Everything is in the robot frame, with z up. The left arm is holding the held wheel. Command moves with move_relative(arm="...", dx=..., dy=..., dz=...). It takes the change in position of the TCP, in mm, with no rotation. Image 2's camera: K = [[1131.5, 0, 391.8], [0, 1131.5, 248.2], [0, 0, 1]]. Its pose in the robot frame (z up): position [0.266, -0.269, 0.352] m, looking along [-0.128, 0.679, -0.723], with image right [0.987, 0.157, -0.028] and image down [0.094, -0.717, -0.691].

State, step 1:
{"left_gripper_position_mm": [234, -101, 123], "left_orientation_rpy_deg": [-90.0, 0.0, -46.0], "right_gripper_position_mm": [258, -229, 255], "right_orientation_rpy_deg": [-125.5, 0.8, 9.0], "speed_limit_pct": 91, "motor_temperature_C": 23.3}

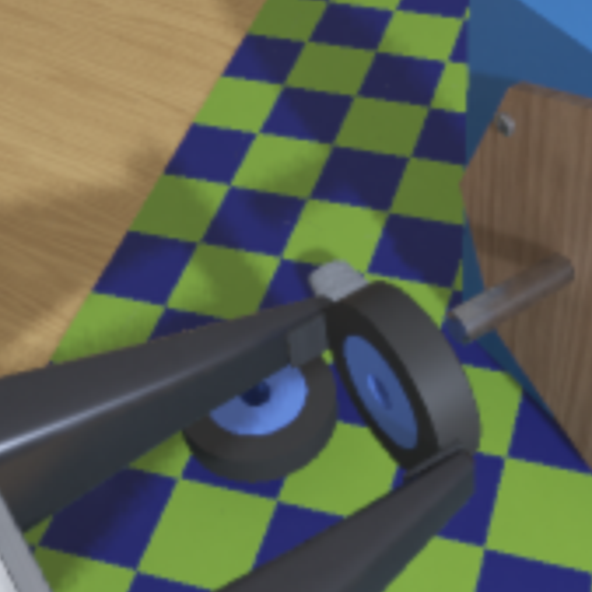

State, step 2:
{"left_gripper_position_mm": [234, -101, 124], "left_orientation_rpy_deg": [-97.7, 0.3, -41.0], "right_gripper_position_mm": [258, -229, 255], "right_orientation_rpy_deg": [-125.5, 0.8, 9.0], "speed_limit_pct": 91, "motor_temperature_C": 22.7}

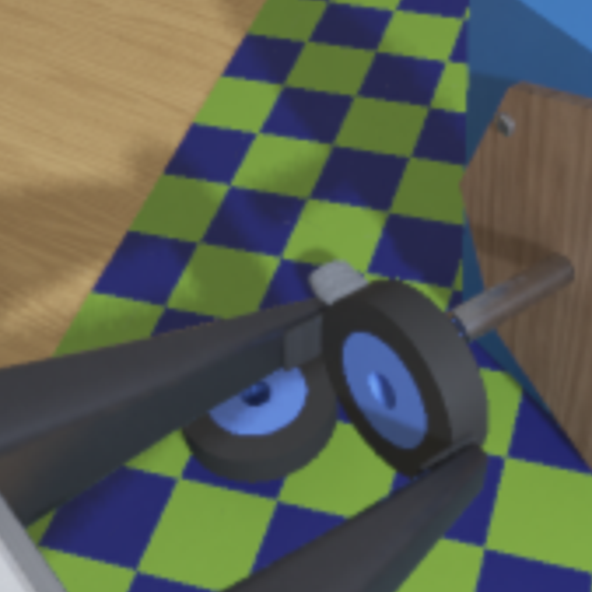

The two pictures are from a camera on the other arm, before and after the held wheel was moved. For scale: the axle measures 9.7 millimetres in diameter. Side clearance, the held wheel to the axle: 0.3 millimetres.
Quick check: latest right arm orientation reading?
[-125.5, 0.8, 9.0]
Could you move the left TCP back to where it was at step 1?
move_relative(arm="left", dx=0, dy=0, dz=-1)
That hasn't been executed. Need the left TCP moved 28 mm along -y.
move_relative(arm="left", dx=0, dy=-28, dz=0)
